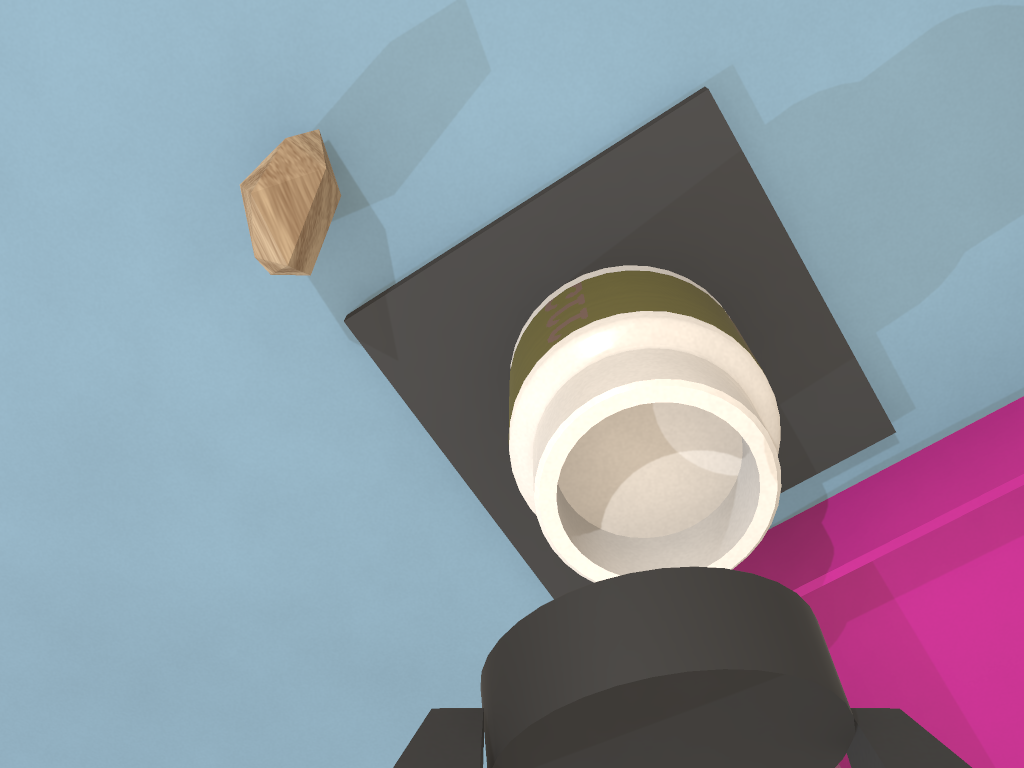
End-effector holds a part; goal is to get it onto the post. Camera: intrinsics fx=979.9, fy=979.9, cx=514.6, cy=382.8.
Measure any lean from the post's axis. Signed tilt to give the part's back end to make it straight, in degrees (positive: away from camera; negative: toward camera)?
-21.3°
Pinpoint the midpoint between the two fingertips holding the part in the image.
(663, 718)
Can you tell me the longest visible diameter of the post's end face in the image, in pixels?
239 px
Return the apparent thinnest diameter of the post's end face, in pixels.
205 px
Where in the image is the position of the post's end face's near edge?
(634, 389)
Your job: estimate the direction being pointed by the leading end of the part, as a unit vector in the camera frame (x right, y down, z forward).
[-0.10, -0.69, 0.72]
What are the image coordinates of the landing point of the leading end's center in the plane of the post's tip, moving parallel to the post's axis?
(624, 533)
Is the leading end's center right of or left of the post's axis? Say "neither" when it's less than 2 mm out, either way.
Left
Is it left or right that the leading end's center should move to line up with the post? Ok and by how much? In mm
Right, 7.3 mm
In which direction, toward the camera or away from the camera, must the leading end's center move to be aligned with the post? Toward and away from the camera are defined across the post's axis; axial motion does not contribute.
Toward
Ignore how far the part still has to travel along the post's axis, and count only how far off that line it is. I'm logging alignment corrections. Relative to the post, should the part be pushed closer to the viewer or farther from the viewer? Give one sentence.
It should be pushed closer to the viewer.
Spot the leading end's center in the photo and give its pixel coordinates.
(649, 666)
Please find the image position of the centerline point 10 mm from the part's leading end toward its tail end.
(664, 732)
